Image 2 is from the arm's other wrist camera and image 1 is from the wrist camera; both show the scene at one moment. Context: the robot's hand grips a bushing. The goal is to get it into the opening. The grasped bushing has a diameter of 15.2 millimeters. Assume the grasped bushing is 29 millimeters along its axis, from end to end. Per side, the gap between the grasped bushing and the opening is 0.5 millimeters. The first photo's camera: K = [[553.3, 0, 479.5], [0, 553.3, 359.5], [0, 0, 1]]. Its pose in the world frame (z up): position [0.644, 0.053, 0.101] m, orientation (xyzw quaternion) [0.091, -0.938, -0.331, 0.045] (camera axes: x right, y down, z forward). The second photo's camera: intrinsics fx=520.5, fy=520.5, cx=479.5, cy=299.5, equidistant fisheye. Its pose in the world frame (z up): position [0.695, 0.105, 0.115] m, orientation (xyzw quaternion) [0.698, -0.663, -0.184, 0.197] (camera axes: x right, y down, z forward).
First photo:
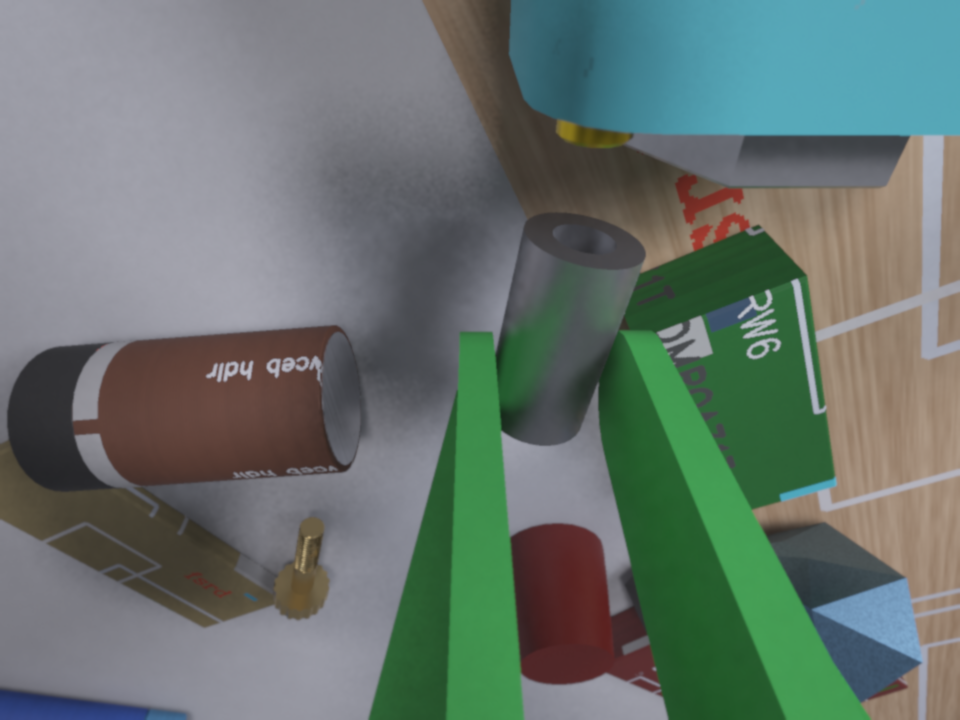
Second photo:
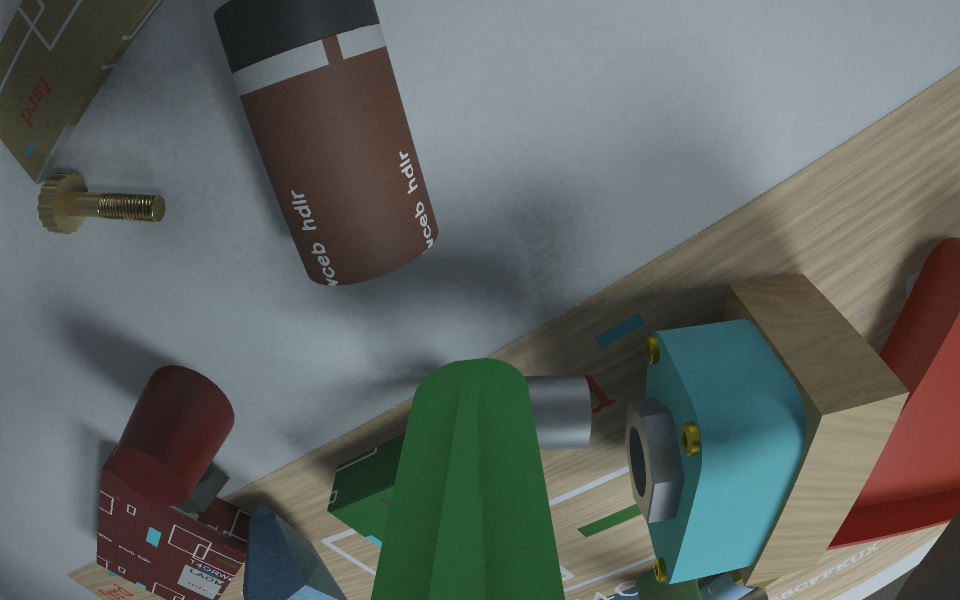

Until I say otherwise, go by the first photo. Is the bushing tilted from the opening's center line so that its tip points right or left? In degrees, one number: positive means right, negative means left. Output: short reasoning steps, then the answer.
Tip at [584, 238]
20 mm back along its center line: [546, 365]
If it were straight, that would be at [566, 365]
The difference has a component of 18.4 px left
At about 6.94 px/mm, that's 18.4 / 6.94 = 2.7 mm
Its back end leans asin(2.7 / 20) = 8° that way, so its tip points right
So: 8
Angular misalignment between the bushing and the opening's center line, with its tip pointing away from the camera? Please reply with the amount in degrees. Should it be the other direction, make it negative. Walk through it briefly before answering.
Tip at [584, 238]
20 mm back along its center line: [546, 365]
If it were straight, that would be at [566, 365]
The difference has a component of 6.3 px closer to the camera
At about 4.43 px/mm, that's 6.3 / 4.43 = 1.4 mm
Its back end leans asin(1.4 / 20) = 4° that way, so its tip points farther from the camera
So: 4
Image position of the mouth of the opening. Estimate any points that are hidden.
[750, 145]
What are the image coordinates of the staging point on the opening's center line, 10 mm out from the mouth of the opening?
[723, 232]
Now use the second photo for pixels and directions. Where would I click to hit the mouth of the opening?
[637, 461]
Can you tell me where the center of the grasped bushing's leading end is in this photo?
[582, 411]
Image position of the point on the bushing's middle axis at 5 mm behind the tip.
[558, 412]
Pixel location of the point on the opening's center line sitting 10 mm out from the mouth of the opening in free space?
[593, 468]
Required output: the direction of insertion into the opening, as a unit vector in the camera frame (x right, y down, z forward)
[0.99, -0.12, -0.07]
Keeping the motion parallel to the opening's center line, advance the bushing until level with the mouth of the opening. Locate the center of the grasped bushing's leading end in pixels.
[639, 403]
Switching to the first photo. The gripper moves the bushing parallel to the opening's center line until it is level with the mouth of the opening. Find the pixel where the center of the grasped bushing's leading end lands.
[599, 138]
